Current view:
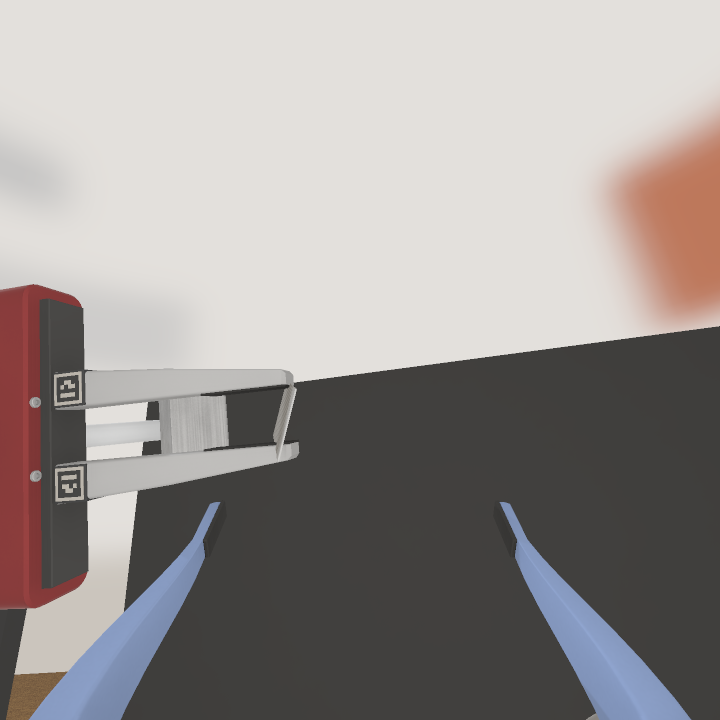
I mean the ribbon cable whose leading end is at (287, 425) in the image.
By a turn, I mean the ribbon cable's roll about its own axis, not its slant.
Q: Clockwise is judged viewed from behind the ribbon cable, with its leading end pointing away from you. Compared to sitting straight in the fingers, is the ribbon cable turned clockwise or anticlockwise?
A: anticlockwise
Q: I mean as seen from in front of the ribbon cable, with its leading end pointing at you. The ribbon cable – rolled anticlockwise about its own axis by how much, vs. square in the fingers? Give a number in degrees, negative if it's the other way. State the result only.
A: -18
